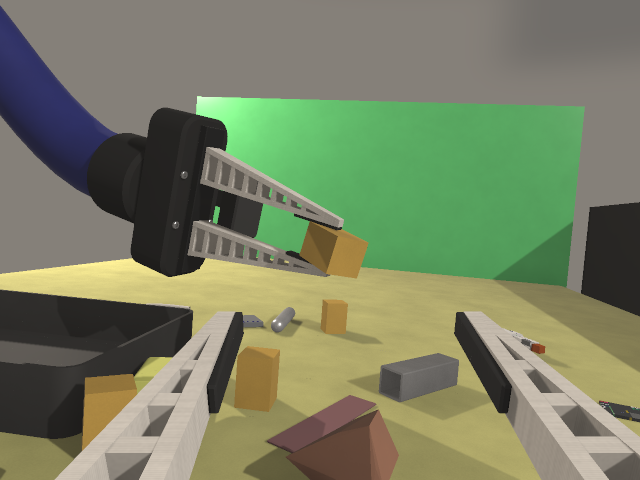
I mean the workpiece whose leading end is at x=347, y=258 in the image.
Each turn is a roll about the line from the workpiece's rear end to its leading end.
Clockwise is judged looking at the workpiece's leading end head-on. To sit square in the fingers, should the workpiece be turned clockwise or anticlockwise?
anticlockwise
